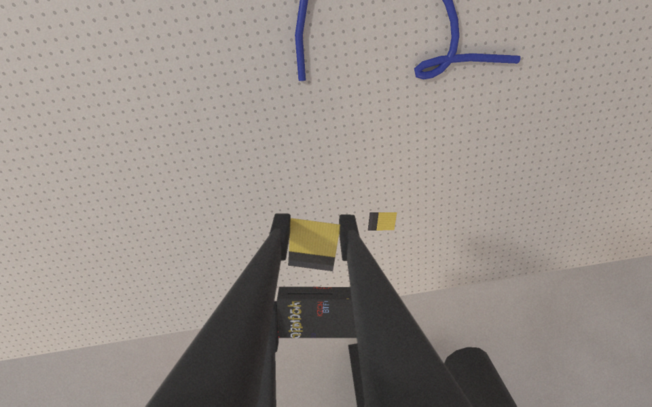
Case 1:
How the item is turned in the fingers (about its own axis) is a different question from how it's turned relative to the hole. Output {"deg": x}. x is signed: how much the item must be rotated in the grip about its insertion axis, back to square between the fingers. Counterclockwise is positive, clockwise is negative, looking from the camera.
{"deg": 5.6}
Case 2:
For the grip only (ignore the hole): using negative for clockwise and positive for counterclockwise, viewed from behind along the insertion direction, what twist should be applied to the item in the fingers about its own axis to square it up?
5.6°
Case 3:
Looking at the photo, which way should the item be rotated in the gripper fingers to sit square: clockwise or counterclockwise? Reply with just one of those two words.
counterclockwise
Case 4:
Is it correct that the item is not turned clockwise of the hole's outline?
No
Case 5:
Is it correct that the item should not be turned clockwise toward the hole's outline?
Yes
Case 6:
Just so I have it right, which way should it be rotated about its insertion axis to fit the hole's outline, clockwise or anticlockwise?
Anticlockwise
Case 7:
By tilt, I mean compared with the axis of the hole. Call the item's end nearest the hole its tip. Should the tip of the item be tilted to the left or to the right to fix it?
The tip should be tilted to the right.
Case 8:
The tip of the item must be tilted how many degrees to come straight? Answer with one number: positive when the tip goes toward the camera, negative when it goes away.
+8.7°
